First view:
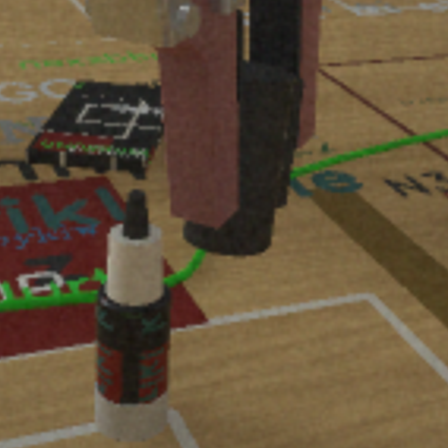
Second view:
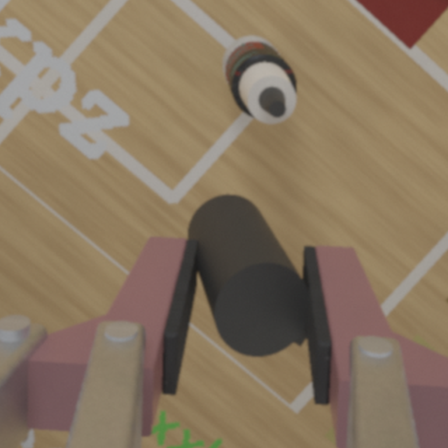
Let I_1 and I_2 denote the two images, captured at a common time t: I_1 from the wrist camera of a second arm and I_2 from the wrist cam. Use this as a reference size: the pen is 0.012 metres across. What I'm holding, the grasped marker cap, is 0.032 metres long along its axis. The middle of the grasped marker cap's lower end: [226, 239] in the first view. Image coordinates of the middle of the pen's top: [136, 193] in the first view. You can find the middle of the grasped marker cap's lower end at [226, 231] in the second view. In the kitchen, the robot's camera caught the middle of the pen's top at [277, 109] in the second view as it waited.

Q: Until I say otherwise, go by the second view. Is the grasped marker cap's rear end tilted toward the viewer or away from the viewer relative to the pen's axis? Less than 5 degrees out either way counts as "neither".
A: neither
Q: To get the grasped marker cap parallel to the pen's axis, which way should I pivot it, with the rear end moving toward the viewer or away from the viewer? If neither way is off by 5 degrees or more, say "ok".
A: ok
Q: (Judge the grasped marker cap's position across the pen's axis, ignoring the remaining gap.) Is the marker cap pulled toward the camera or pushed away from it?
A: pushed
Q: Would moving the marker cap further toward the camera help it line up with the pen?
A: Yes
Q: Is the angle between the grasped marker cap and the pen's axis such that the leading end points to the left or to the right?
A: left
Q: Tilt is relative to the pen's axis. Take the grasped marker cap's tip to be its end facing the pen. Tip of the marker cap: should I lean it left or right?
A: Right.
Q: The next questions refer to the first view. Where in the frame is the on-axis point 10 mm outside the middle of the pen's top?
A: [138, 147]
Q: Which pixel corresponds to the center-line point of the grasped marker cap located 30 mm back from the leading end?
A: [247, 83]
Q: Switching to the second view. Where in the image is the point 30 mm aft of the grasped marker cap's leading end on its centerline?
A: [259, 303]
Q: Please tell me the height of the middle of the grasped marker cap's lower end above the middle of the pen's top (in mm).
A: 1 mm
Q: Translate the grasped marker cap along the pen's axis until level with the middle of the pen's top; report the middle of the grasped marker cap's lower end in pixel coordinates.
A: [225, 229]
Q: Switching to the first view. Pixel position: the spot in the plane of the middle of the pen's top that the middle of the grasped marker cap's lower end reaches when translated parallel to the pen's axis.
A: [226, 245]
